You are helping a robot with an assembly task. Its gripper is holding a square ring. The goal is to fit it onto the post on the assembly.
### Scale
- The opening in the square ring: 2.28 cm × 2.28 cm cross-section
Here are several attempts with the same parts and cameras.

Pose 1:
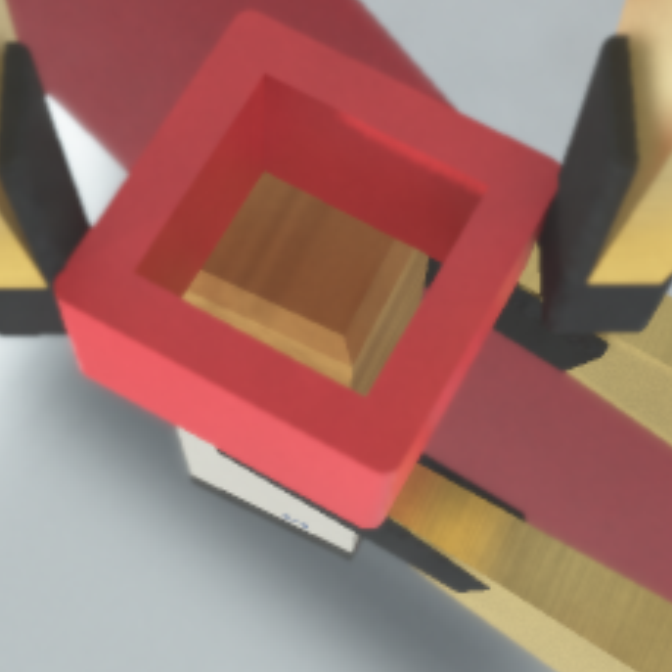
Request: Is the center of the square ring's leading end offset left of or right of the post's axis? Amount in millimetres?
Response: 0.2 mm left
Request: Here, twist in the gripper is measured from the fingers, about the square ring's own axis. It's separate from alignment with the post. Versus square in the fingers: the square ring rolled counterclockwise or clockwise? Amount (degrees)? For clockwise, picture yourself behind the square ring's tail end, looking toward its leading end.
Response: 29° clockwise
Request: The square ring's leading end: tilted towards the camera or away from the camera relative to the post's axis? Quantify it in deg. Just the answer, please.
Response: 1° towards
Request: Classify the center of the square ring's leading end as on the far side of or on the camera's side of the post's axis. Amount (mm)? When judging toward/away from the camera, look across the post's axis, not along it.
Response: 10.8 mm to the camera's side
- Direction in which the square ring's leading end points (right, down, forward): [-0.01, 0.34, 0.94]
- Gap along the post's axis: 5.5 mm

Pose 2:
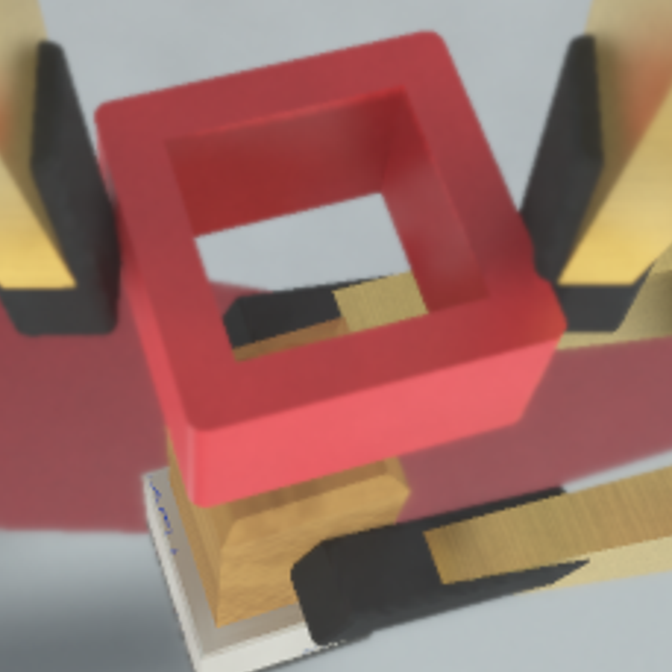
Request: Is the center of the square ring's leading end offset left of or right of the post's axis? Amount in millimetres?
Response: 0.3 mm right
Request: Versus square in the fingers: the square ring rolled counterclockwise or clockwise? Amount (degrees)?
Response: 18° counterclockwise
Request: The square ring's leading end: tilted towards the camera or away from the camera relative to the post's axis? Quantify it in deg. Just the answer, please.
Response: 4° towards
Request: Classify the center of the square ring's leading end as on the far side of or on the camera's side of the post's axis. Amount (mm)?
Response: 7.2 mm to the far side
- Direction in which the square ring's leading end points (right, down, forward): [-0.05, 0.41, 0.91]
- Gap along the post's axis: 12.7 mm

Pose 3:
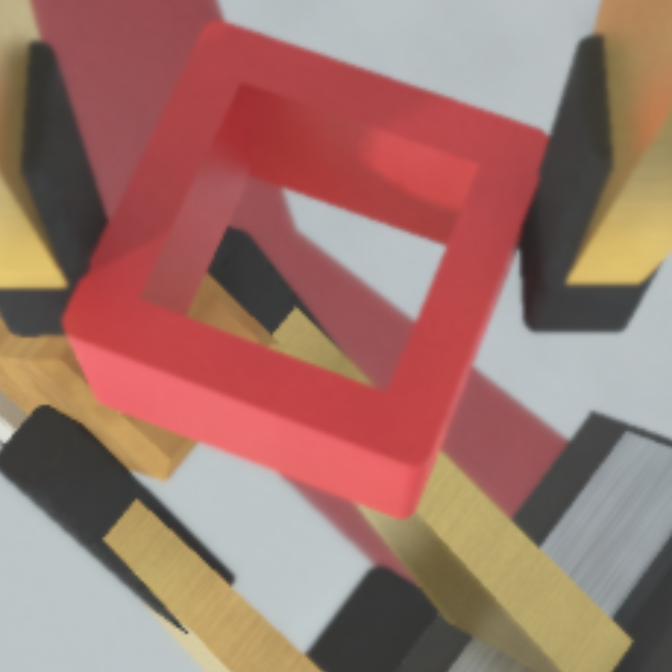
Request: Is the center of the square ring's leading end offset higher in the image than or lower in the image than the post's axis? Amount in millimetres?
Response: 5.0 mm higher
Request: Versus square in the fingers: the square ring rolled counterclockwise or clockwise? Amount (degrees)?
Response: 22° clockwise
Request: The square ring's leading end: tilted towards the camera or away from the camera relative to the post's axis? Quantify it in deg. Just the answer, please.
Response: 26° away
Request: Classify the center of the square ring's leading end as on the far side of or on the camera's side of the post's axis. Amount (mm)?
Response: 7.9 mm to the far side
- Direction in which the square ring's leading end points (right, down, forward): [0.03, 0.32, 0.95]
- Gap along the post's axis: 21.4 mm

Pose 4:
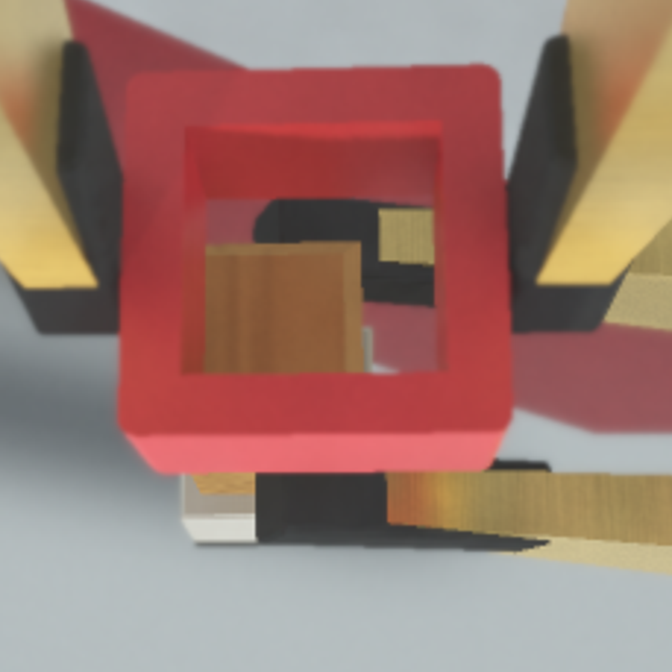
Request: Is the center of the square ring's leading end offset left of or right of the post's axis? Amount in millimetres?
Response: 5.7 mm right
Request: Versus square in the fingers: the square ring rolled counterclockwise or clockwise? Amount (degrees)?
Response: 0°
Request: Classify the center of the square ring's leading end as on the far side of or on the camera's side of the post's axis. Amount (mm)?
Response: 1.1 mm to the camera's side
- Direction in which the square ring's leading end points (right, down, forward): [0.06, 0.23, 0.97]
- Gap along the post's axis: 11.3 mm

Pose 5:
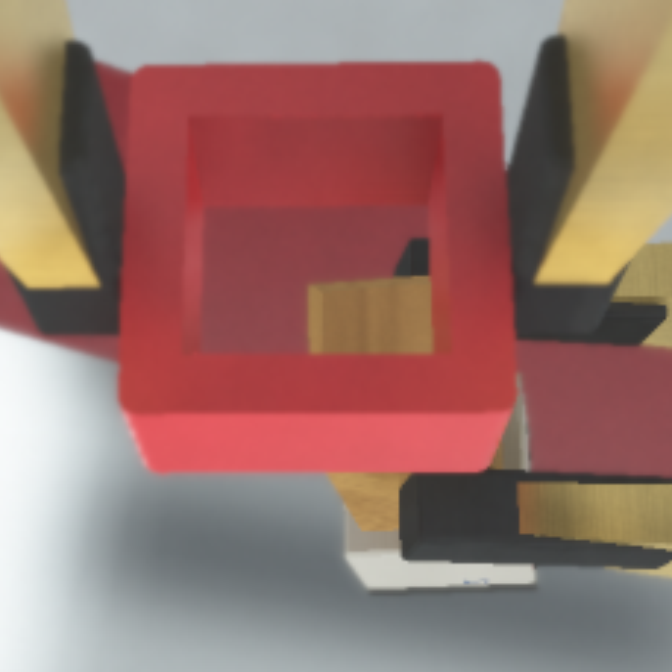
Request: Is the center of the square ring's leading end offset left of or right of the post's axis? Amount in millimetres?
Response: 5.9 mm left
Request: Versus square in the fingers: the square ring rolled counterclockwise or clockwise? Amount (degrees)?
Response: 0°
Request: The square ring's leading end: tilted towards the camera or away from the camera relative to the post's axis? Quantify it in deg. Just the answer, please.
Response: 4° away
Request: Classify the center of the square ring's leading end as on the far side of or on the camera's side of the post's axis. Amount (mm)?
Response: 4.1 mm to the camera's side
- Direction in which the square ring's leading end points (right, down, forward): [0.03, 0.32, 0.95]
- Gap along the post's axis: 28.4 mm

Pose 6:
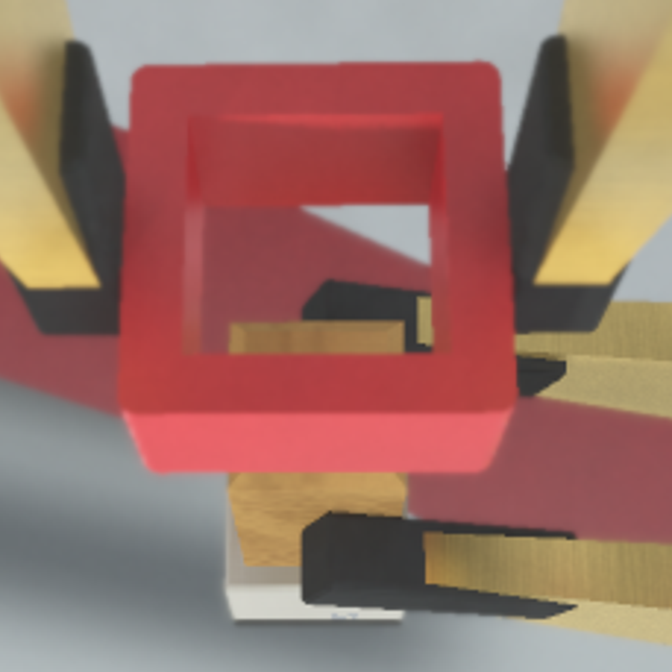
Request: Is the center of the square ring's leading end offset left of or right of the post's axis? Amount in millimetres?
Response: 0.0 mm
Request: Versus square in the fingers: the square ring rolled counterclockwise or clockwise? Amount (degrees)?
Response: 0°
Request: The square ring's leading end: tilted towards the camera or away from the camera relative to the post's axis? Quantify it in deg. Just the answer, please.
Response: 0°
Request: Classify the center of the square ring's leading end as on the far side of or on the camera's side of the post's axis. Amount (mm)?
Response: 0.0 mm
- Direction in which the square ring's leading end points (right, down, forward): [0.03, 0.32, 0.95]
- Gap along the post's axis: 27.4 mm

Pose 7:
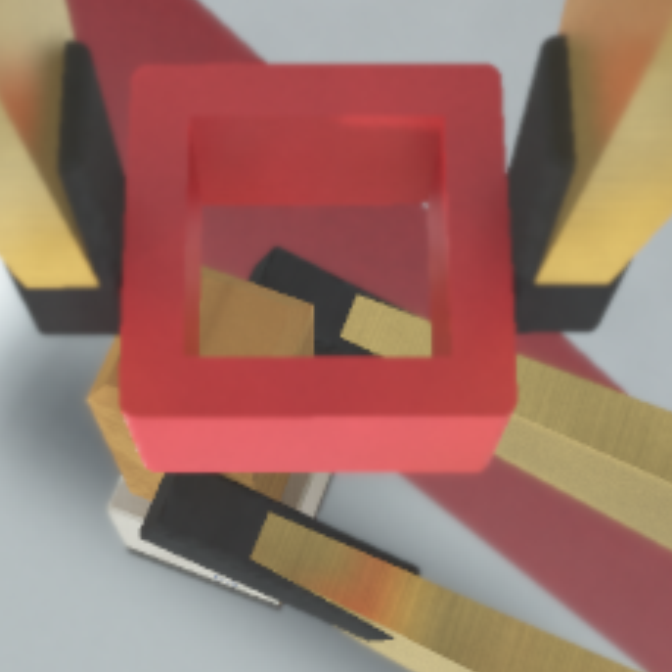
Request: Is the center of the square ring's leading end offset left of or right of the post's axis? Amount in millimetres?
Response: 12.8 mm right
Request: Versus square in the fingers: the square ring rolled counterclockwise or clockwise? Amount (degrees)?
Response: 0°
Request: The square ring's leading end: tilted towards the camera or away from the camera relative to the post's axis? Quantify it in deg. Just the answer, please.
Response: 1° away
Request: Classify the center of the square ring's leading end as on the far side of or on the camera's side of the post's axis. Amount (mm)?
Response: 8.1 mm to the camera's side
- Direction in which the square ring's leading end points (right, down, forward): [0.02, 0.31, 0.95]
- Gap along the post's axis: 26.9 mm

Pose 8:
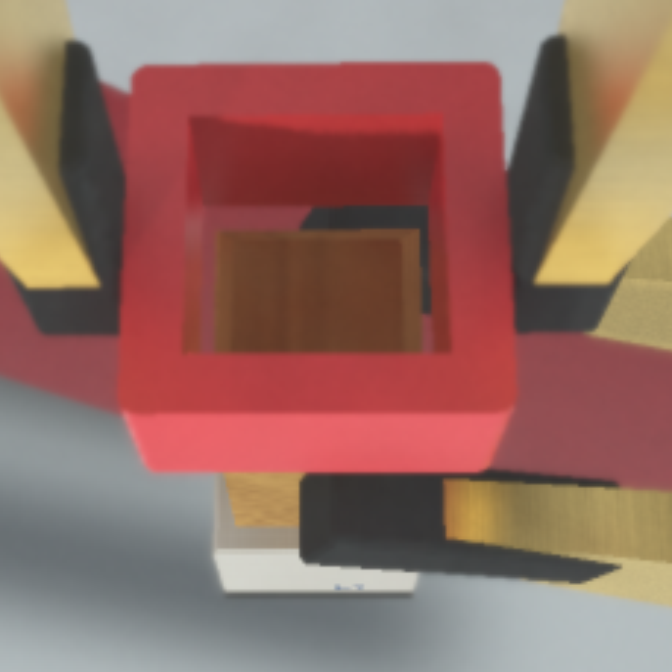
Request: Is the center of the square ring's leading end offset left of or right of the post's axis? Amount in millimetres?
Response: 0.2 mm left
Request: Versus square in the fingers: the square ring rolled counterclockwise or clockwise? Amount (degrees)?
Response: 0°
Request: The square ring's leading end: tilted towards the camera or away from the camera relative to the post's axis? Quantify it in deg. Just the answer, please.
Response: 0°
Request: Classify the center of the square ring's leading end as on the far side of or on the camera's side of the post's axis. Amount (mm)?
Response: 0.6 mm to the far side
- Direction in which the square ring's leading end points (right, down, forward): [0.03, 0.32, 0.95]
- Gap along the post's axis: 0.2 mm
